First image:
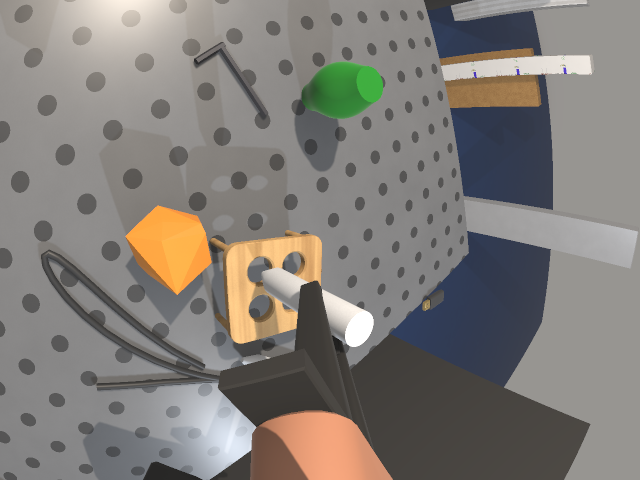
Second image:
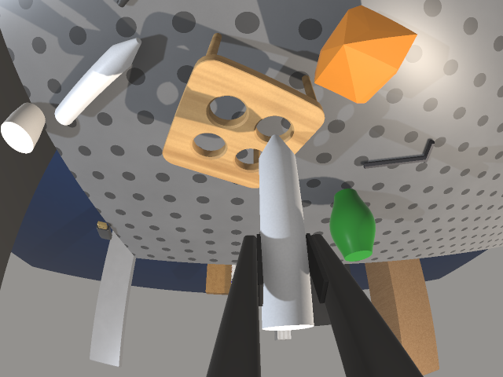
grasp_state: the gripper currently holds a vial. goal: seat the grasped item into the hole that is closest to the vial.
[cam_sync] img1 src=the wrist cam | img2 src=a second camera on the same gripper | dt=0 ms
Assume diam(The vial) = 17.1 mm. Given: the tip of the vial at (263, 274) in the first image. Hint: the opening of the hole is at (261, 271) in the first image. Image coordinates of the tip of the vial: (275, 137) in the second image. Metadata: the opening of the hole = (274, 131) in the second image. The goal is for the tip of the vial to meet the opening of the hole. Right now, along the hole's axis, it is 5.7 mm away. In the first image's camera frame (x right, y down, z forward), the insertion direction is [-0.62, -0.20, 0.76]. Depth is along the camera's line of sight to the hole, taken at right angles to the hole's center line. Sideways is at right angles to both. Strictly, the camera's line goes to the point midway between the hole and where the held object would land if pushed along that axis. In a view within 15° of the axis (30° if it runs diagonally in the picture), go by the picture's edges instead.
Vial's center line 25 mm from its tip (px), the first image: (283, 286)
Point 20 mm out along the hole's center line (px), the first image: (276, 280)
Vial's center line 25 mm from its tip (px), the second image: (278, 175)
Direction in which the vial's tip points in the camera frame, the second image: [-0.01, -0.81, 0.59]
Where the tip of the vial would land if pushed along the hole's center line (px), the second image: (274, 130)
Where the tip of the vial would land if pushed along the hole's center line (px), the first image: (259, 271)
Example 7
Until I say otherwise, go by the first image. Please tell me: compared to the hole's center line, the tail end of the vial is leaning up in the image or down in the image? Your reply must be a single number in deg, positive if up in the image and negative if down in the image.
0
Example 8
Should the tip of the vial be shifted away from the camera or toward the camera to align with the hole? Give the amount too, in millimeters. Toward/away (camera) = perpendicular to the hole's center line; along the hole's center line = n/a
Away, 1 mm
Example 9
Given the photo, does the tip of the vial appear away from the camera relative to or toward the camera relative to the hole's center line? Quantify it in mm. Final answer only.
Toward, 1 mm
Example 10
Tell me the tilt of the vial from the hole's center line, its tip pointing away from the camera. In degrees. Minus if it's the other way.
0
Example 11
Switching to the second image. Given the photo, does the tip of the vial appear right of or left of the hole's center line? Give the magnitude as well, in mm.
0 mm
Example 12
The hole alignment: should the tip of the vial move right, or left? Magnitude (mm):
0 mm
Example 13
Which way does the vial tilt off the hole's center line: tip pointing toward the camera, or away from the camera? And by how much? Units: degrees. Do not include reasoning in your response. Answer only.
0 deg
